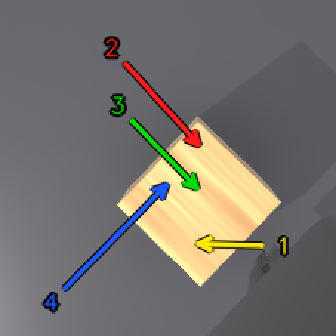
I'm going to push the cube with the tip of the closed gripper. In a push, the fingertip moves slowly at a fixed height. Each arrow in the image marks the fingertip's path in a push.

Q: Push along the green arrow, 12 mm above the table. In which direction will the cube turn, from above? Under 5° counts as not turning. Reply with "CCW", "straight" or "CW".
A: straight
